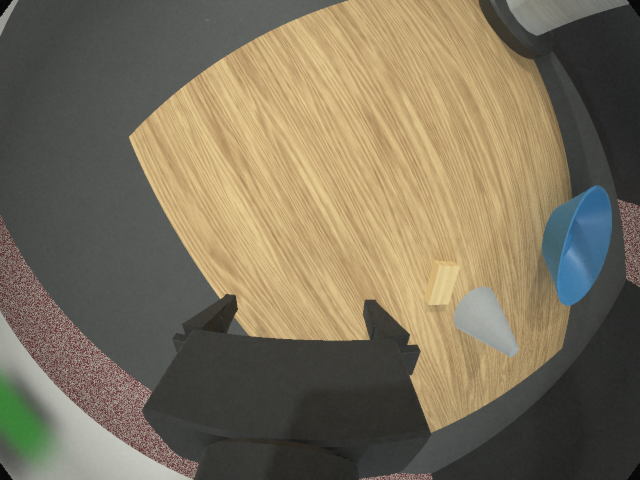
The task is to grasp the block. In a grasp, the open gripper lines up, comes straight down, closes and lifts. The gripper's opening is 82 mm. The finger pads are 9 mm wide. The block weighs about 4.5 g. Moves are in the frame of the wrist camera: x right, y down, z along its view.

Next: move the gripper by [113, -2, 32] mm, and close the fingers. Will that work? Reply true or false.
true

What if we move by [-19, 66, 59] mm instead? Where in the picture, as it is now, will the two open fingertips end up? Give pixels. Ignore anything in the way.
[243, 351] and [329, 356]

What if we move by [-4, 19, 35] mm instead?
[248, 314] and [350, 318]

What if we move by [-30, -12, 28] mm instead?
[212, 277] and [316, 282]

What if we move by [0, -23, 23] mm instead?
[246, 264] and [358, 267]

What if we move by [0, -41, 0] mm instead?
[235, 240] and [364, 243]

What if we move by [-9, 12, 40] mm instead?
[243, 304] and [343, 308]

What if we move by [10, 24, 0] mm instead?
[254, 336] and [377, 339]

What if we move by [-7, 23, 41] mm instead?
[246, 316] and [345, 320]
